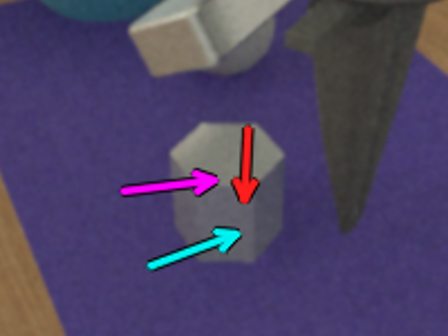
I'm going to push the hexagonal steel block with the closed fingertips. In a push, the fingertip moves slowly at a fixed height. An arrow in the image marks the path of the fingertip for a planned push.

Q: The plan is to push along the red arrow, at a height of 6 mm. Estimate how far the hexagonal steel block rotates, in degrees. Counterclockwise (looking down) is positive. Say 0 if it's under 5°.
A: -6
